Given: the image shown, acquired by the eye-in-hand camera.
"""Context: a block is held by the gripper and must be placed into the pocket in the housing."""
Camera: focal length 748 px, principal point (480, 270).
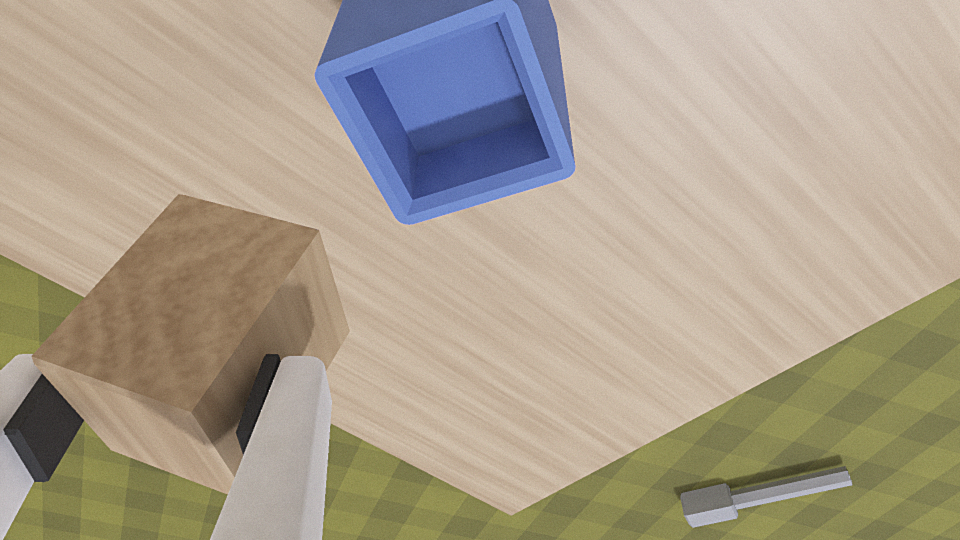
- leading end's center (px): (270, 263)
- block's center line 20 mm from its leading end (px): (196, 364)
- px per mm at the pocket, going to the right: 5.9
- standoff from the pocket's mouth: 23.4 mm
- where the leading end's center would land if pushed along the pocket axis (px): (299, 176)
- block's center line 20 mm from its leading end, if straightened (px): (237, 360)
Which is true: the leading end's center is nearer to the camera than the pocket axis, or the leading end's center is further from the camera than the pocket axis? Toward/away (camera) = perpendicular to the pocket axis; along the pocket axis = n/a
further
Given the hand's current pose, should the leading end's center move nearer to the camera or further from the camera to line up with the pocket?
nearer
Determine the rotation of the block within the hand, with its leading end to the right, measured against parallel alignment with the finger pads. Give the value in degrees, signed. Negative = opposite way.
19
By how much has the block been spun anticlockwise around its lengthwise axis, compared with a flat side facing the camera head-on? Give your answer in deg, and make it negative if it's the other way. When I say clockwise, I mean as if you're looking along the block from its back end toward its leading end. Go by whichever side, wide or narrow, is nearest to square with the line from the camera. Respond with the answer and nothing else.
36
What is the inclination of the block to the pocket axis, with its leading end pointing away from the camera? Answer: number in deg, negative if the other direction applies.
-13
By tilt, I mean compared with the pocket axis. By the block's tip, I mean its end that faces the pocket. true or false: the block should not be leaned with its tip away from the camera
false
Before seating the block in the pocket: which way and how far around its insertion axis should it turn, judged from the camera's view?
counterclockwise 20°
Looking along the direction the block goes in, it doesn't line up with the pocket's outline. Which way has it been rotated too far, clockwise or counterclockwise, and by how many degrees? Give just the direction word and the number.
clockwise 20
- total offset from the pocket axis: 29.6 mm
